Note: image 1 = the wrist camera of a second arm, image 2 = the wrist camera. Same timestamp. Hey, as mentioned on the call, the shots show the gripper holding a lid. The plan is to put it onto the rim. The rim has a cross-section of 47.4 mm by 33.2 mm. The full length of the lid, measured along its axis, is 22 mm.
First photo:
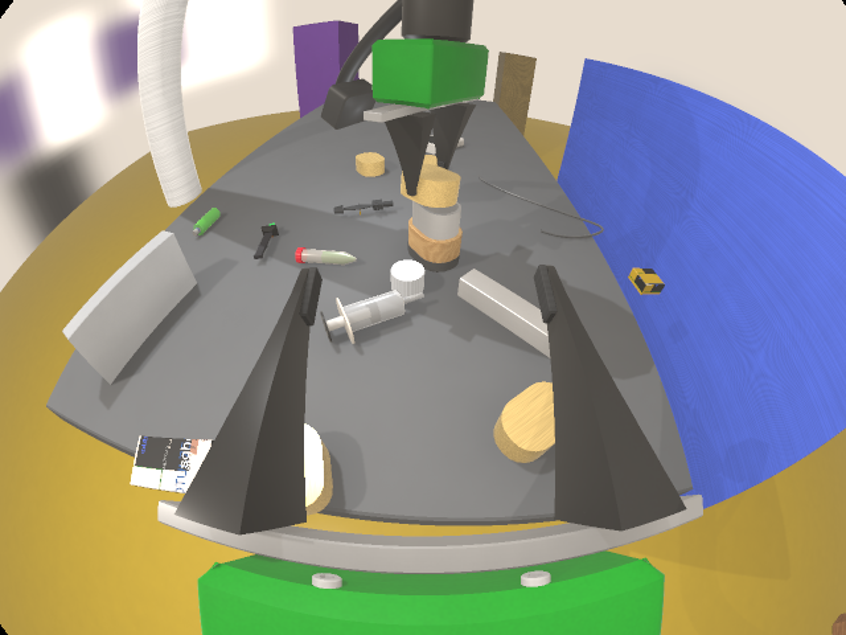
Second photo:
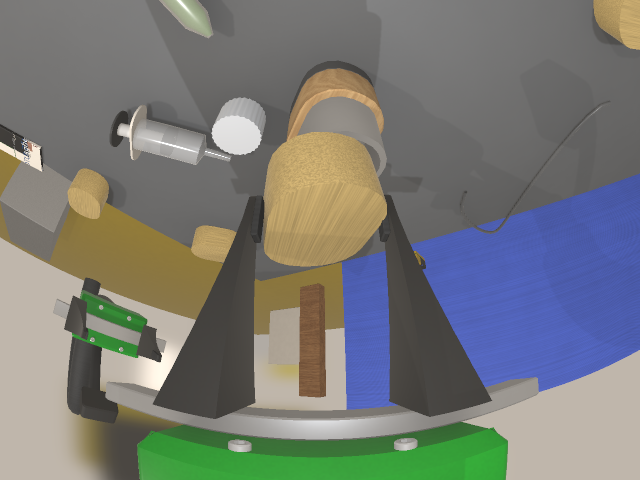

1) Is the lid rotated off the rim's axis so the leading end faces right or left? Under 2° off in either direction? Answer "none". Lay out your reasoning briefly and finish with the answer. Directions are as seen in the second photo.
Leading end at x=314, y=185
20 mm back along its center line: x=320, y=229
If it were straight, that would be at x=314, y=230
The difference has a component of 6.6 px right
At about 2.96 px/mm, that's 6.6 / 2.96 = 2.2 mm
Its tail end leans asin(2.2 / 20) = 6° that way, so its leading end points left
Answer: Left

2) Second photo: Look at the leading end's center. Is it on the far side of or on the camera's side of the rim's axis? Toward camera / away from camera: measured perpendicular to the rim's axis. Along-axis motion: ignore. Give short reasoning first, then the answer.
The second photo: leading end at x=314, y=185, rim at x=335, y=176
The first photo: leading end at x=428, y=196, rim at x=436, y=202
Let g be the gap along the axis, d the offset away from the second photo's camera, and s the offset to the right in the second photo
s ≈ -8.5 mm
In the second photo it looks 3.0 mm out along the axis: 0.73 g + 0.68 d + 0.04 s = 3.0
In the first photo it looks 4.8 mm out along the axis: 0.89 g - 0.22 d + 0.4 s = 4.8
Solving: g = 8.2 mm, d = -3.9 mm
Answer: Camera's side

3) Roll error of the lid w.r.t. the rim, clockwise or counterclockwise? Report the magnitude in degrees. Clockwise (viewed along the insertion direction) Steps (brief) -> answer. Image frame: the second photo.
Across its leading end, its midline runs from x=265, y=182 to x=358, y=189
Matched to the rim, that would run from x=266, y=177 to x=356, y=193
So it's rolled about 8° counterclockwise
Answer: 8° counterclockwise

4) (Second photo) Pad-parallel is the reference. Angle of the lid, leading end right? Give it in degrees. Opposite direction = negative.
-6

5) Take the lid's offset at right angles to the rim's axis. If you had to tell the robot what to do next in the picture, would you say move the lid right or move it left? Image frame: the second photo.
I'd say move it right.

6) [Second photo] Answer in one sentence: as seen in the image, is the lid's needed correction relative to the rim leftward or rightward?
Its needed correction is rightward.

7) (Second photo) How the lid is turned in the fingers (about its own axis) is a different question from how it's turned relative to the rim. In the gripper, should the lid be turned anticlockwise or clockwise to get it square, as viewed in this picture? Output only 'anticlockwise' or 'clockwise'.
anticlockwise
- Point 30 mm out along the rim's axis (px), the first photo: x=439, y=171
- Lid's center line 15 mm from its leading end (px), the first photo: x=430, y=179
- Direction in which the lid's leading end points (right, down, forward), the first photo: [-0.11, 0.73, 0.68]
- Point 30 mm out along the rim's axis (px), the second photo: x=339, y=240
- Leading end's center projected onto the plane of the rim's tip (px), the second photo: x=314, y=170
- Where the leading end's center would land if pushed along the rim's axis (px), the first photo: x=427, y=204
